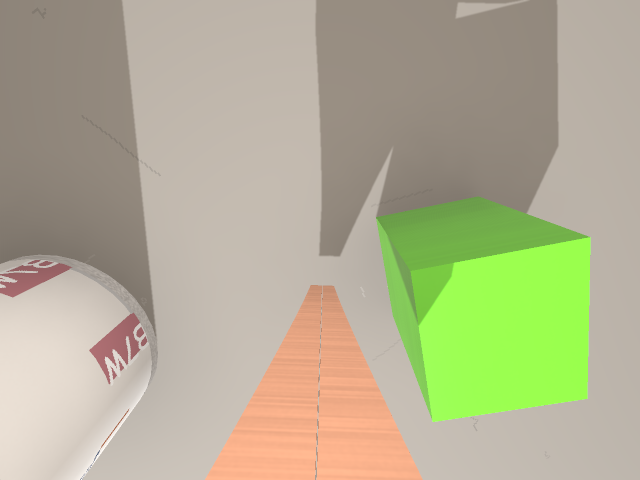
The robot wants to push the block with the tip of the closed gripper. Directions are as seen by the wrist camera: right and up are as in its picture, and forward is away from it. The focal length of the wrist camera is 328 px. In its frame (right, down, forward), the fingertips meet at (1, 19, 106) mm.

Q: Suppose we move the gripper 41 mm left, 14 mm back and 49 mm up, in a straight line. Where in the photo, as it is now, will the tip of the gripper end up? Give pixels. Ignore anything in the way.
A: (176, 137)

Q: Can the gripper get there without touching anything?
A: Yes.

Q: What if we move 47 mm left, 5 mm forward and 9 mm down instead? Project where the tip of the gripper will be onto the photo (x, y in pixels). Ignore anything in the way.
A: (182, 323)

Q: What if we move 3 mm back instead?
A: (321, 301)

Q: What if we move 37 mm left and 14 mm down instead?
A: (207, 344)

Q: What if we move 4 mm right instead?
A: (334, 299)
